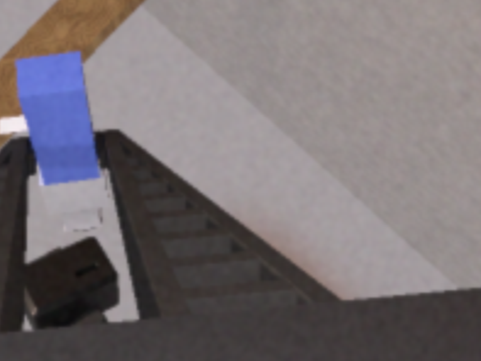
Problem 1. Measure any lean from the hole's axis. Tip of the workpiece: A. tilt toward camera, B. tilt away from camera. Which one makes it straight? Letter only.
A
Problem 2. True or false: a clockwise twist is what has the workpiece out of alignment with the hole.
True
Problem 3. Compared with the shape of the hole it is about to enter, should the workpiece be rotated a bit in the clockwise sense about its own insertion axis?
No
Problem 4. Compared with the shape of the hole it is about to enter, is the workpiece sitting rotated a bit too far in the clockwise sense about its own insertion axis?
Yes
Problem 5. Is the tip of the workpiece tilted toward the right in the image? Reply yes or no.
yes
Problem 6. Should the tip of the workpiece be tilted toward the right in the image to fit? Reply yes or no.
no
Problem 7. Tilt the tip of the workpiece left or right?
Left
